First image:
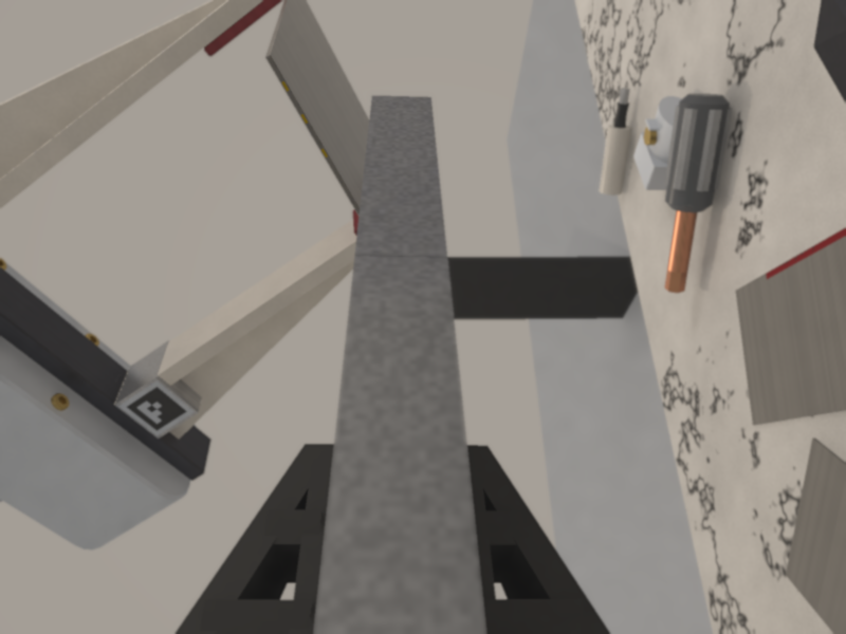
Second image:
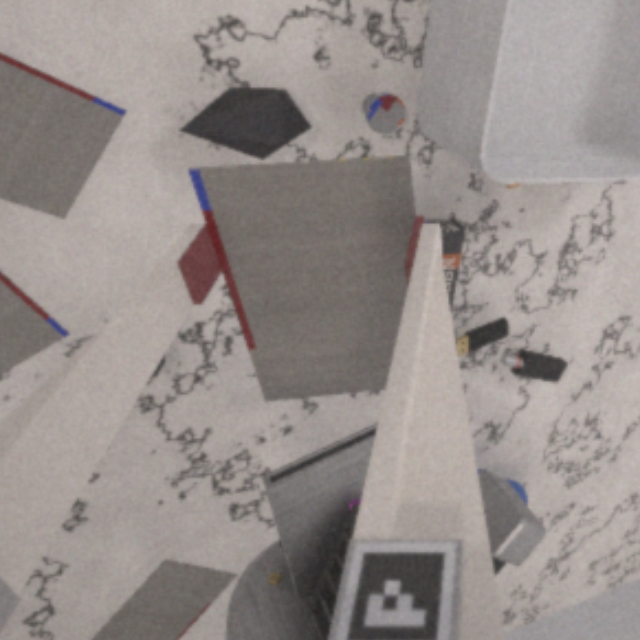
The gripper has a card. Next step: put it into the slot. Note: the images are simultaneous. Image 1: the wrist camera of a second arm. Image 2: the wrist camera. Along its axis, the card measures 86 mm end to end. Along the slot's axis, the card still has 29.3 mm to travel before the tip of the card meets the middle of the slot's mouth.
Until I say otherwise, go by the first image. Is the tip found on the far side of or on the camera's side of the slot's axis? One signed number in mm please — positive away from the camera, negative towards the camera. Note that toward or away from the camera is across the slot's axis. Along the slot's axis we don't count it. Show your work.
The first image: tip at (353, 202), slot at (397, 308)
The second image: tip at (350, 392), slot at (348, 442)
Let g be the gap along the axis, d the offset away from the first image's camera, and s the offset to the right in the first image
s ≈ -8.0 mm
In the first image it looks 18.2 mm out along the axis: 0.58 g - 0.81 d - 0.06 s = 18.2
In the second image it looks 3.4 mm across the axis (right is positive): -0.95 d - 0.32 s = 3.4
Solving: g = 29.3 mm, d = -0.9 mm
Answer: -0.9
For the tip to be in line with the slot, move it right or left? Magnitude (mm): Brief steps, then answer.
Tip at (353, 202), slot at (397, 308)
Gap along the axis ≈ 29.3 mm
Pushed straight in, it lands at (340, 298)
Its miss has a component of 57.6 px left
Scale that way ≈ 7.21 px/mm
Offset = 57.6 / 7.21 = 8.0 mm
Answer: right, 8.0 mm
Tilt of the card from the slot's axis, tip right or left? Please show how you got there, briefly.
Tip at (353, 202)
50 mm back along its center line: (346, 114)
If it were straight, that would be at (365, 103)
The difference has a component of 18.2 px left
At about 4.33 px/mm, that's 18.2 / 4.33 = 4.2 mm
Its back end leans asin(4.2 / 50) = 5° that way, so its tip points right
Answer: right
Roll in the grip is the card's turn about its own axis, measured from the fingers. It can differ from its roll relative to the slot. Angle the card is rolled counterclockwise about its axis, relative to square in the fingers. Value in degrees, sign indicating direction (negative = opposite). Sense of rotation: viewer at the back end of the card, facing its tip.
8
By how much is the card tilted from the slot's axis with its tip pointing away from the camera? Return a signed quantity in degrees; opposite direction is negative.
-3
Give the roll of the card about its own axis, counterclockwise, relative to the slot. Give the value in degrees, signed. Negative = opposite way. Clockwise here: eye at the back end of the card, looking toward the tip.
-27
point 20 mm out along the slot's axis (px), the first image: (398, 237)
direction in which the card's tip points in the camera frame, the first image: [0.11, 0.55, -0.83]
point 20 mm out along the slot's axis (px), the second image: (340, 401)
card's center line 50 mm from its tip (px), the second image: (325, 274)
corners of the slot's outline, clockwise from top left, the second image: (269, 476), (416, 407), (419, 412), (271, 481)
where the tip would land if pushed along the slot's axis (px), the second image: (361, 454)
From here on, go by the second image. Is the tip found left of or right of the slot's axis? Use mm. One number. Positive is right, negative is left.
3.5
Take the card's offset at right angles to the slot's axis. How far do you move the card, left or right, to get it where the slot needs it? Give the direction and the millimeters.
3.5 mm left
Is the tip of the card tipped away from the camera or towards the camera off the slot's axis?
away
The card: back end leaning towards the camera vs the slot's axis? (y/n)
yes
